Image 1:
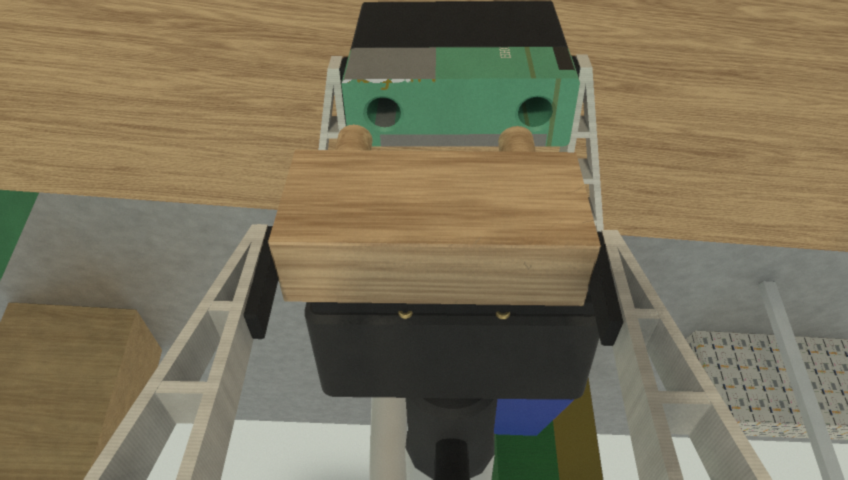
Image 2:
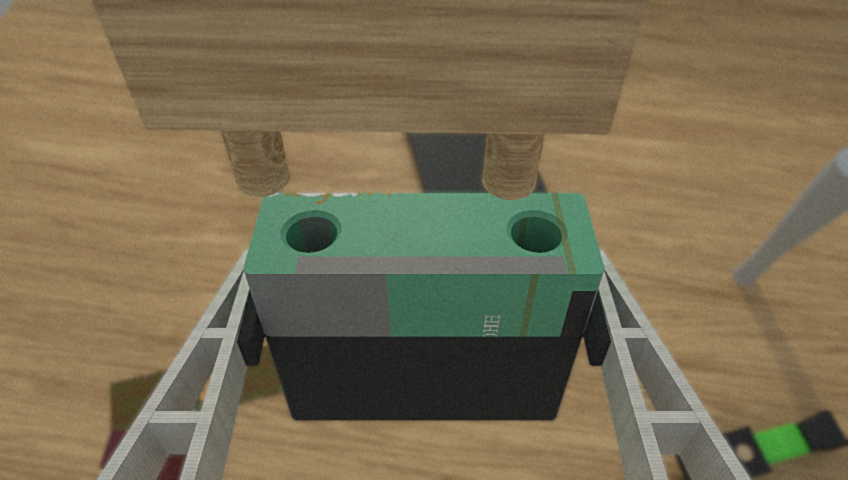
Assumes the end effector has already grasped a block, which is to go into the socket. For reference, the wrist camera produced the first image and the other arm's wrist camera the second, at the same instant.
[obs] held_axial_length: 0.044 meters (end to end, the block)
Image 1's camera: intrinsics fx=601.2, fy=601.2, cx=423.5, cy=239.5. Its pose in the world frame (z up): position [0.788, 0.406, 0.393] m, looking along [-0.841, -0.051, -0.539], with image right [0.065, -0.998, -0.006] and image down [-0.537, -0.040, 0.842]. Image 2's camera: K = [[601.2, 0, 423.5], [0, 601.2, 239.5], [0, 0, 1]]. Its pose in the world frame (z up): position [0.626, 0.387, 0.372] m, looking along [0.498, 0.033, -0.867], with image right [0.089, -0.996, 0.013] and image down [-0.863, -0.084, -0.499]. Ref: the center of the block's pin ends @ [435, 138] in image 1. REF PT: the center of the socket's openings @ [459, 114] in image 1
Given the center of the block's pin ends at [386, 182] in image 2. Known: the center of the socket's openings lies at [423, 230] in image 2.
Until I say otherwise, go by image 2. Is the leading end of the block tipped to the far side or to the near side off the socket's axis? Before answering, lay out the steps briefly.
If it were straight, the block would be seen about 50° from end-on
It's seen about 48° from end-on
Its back end leans 50 - 48 = 2° to the near side, so its leading end points to the far side
=> Far side
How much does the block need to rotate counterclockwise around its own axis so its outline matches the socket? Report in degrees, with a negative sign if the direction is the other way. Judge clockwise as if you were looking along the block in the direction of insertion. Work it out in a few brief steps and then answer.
Across its leading end, its midline runs from [238, 181] to [534, 184]
Matched to the socket, that would run from [238, 182] to [533, 183]
So it's rolled about 1° clockwise
=> 1
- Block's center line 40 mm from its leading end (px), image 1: [433, 260]
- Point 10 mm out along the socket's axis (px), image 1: [460, 136]
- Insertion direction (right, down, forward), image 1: [0.02, -0.68, 0.73]
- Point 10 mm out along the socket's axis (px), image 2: [423, 185]
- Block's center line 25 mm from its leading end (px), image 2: [377, 34]
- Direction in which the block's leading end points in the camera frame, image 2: [0.00, 0.68, 0.74]
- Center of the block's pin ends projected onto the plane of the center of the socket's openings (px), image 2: [388, 231]
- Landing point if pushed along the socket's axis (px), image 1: [435, 114]
